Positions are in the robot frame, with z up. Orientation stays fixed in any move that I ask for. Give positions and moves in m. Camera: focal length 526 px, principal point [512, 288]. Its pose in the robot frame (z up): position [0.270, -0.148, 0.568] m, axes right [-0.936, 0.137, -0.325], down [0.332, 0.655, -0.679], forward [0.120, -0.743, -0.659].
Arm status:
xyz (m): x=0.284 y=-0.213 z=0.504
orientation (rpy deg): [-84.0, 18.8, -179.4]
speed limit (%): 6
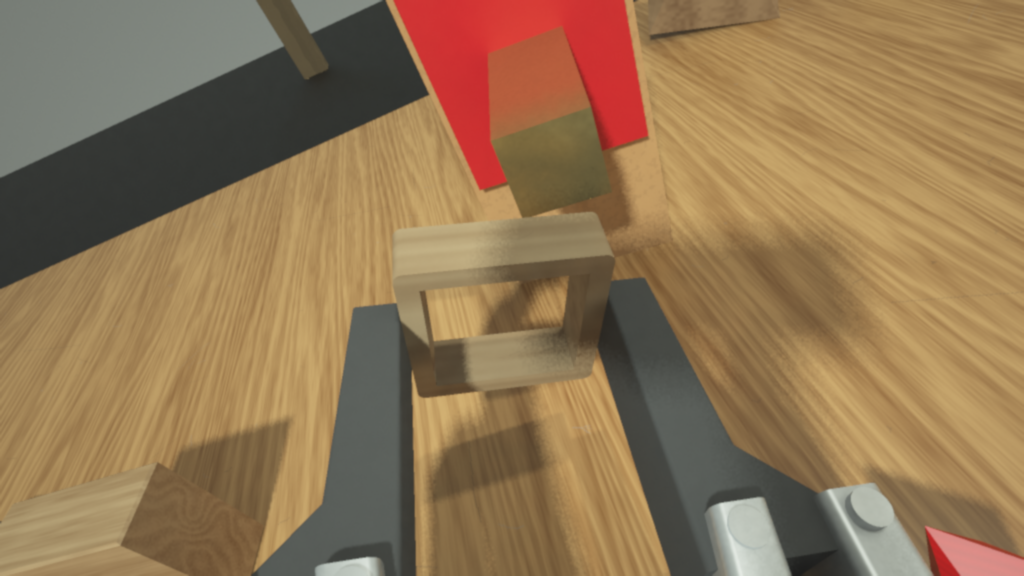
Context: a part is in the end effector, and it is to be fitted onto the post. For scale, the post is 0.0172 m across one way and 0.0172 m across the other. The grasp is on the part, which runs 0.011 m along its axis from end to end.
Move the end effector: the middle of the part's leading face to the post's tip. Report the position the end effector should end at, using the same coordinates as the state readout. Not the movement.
x=0.267 y=-0.221 z=0.519

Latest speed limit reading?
6%
